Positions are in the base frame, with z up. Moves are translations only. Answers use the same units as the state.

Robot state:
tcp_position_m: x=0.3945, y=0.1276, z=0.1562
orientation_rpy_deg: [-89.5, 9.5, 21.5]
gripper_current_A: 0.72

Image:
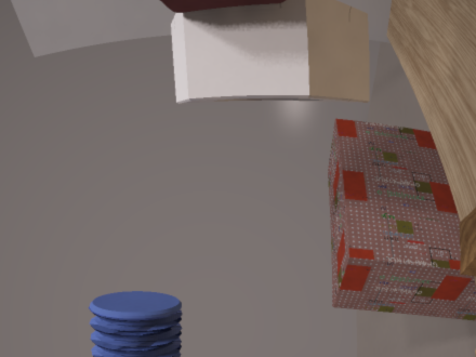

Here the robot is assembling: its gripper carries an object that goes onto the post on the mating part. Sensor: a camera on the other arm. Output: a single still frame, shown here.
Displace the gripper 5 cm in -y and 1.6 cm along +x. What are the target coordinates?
x=0.4105, y=0.0776, z=0.1562
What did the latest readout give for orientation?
[-89.5, 9.5, 21.5]
